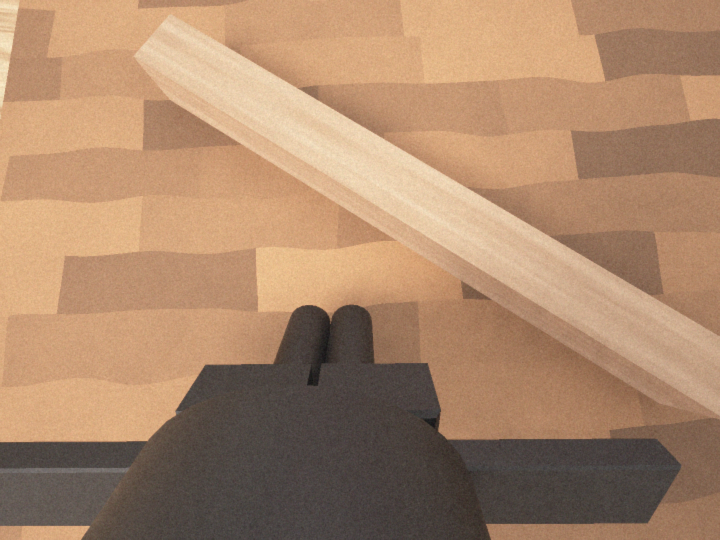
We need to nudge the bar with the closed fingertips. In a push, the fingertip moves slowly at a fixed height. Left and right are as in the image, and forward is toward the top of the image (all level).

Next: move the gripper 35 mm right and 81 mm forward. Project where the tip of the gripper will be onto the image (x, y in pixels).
[429, 110]

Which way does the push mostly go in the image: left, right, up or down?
up

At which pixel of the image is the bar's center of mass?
[412, 206]

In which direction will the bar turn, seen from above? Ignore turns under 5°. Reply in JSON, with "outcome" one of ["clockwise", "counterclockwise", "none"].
{"outcome": "clockwise"}

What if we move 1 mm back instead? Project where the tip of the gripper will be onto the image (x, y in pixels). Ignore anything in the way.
[331, 331]

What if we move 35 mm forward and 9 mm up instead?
[330, 217]
